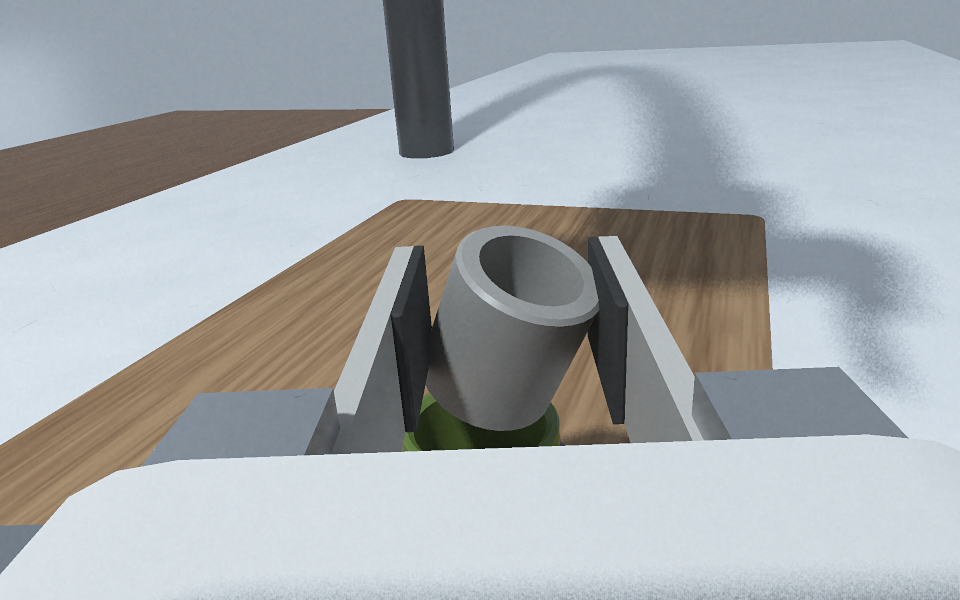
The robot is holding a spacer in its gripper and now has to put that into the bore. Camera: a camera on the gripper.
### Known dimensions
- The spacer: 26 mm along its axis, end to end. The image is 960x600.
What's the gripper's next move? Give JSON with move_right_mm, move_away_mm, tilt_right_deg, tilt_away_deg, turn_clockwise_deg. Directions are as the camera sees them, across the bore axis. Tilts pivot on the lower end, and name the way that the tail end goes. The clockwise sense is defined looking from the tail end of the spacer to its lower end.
{"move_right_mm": -2.1, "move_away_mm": 4.3, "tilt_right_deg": -19, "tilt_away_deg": 16, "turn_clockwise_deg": 0}
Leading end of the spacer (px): [487, 376]
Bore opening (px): [479, 419]
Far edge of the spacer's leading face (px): [489, 331]
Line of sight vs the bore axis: 55°
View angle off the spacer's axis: 46°
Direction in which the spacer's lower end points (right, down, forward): [-0.27, 0.74, 0.61]
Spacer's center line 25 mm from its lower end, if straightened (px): [479, 250]
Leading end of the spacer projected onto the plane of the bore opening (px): [490, 431]
